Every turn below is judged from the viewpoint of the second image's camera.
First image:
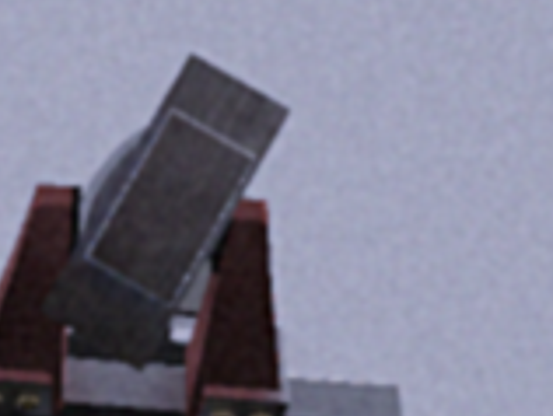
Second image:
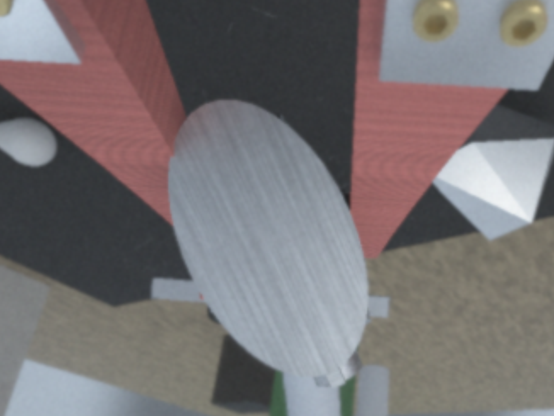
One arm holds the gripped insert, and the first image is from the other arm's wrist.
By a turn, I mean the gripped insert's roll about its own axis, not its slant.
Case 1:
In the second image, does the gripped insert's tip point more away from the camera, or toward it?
Away

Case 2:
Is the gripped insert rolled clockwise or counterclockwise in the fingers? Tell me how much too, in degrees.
Counterclockwise, 27°

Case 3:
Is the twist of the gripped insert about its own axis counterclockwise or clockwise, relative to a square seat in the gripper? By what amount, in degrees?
Counterclockwise, 27°
